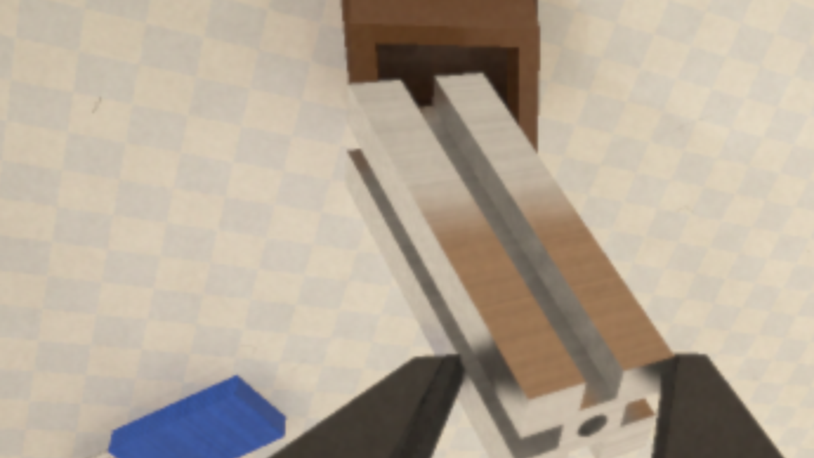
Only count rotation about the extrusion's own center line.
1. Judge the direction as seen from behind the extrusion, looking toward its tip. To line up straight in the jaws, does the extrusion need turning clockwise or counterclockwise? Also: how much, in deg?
counterclockwise, 16.7 deg
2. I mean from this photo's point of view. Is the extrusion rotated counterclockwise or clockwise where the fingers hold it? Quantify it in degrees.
clockwise, 16.7 deg
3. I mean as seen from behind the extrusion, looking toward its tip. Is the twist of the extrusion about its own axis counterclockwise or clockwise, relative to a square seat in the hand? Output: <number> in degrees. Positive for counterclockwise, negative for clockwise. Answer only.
-16.7
